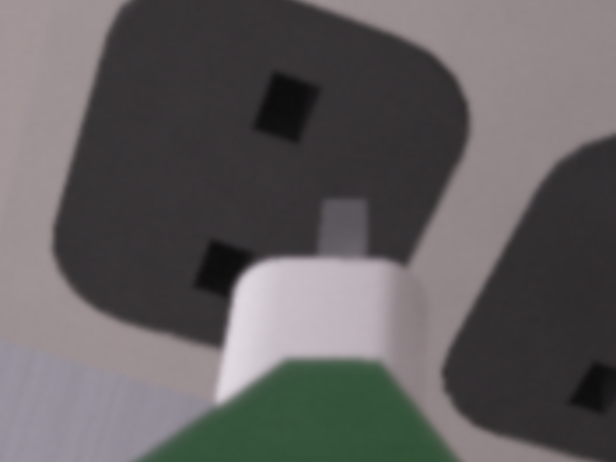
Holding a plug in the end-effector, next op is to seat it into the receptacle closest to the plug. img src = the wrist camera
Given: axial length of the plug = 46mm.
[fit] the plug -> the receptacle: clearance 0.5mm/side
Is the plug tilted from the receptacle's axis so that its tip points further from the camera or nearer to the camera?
further
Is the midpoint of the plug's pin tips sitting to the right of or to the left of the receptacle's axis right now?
right
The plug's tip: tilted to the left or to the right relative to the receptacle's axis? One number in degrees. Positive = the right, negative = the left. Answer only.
-1
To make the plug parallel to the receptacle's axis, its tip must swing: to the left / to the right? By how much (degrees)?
right, 1°
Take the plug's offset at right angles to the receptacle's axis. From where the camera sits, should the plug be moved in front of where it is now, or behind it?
in front
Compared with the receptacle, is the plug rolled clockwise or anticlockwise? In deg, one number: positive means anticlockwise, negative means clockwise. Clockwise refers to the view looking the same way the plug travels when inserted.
21
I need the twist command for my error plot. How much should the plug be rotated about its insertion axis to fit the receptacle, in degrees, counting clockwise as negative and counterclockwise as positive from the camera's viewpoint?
-21°
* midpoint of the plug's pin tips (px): (348, 315)
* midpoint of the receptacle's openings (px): (253, 193)
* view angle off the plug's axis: 37°
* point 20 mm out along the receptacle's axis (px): (227, 320)
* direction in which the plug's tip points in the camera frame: [0.00, -0.61, 0.79]
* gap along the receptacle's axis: 10.4 mm
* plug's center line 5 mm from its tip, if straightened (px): (345, 349)
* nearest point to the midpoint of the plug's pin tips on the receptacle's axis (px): (240, 256)
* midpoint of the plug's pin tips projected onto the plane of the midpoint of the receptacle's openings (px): (355, 251)
